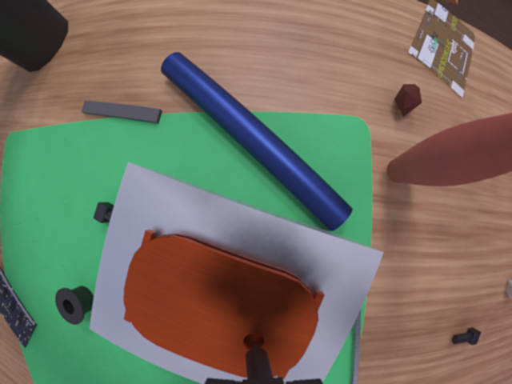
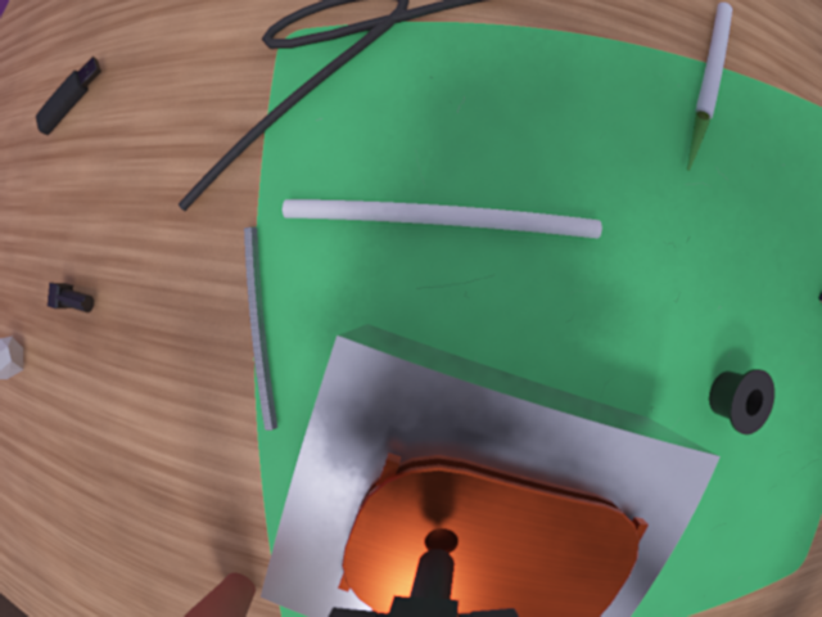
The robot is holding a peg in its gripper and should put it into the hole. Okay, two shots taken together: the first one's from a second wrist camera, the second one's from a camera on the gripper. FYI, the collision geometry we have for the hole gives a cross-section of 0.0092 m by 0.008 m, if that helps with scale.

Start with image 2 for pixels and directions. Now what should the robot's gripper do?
Swing the peg's tail end 6.1° right, pivoting on its tip. Roll it 19.4° clockwise, as seen from its tail end. Move the peg 0.1 cm right. Then push it straight in.
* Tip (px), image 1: (256, 356)
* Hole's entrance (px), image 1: (253, 342)
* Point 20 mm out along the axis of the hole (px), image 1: (251, 374)
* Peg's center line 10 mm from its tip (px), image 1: (259, 373)
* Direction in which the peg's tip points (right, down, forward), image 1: [-0.10, 0.04, 0.99]
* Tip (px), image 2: (436, 563)
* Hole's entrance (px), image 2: (441, 542)
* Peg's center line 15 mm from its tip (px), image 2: (428, 607)
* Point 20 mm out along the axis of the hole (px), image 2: (443, 597)
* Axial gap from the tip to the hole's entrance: 0.9 cm
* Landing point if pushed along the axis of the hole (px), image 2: (436, 540)
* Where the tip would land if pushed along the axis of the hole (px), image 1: (257, 343)
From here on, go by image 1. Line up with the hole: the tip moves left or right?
Left
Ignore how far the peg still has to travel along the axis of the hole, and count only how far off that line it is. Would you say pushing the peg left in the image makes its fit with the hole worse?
No
